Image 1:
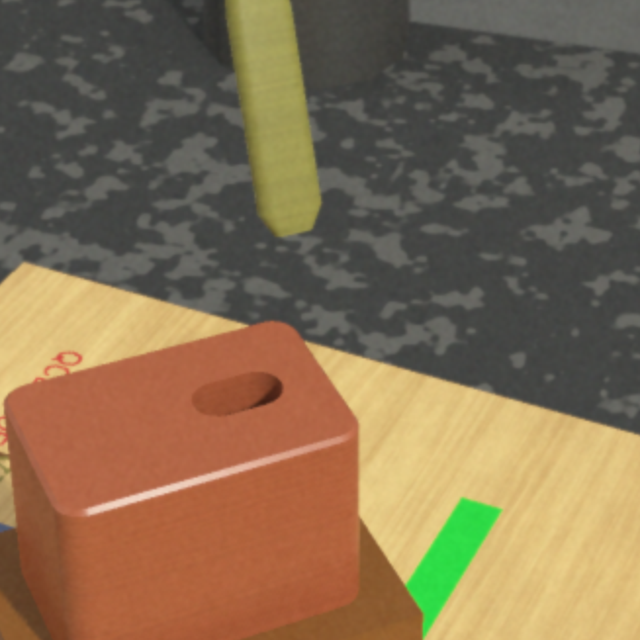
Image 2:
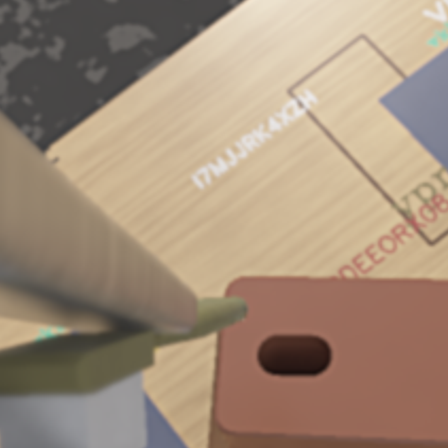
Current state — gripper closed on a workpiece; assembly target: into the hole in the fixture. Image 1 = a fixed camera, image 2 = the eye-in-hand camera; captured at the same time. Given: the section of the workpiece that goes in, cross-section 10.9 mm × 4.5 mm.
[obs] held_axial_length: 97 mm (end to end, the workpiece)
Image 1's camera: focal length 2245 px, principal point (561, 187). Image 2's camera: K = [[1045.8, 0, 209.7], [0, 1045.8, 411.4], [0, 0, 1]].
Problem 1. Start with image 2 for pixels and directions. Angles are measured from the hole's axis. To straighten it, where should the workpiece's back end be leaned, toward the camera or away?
It should be leaned away from the camera.
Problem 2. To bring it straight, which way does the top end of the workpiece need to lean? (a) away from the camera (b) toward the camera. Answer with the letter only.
a
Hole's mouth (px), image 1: (237, 393)
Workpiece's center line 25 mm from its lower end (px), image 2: (193, 318)
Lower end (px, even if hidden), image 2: (222, 308)
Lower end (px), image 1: (293, 232)
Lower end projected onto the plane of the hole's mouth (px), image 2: (241, 358)
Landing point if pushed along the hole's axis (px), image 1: (295, 373)
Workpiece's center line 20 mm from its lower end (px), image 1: (274, 111)
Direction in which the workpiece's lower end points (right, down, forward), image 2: [0.19, -0.16, 0.97]
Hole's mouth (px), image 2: (294, 355)
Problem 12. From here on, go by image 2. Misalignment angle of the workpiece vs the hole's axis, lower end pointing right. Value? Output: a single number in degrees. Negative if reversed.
9
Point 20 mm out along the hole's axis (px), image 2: (286, 322)
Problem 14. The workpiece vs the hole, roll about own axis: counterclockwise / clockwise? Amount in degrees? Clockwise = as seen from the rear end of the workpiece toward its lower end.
3° counterclockwise
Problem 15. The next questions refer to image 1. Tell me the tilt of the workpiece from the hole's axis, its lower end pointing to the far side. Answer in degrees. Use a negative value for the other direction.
-24
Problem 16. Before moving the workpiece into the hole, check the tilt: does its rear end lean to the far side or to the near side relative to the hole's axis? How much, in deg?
24° to the far side
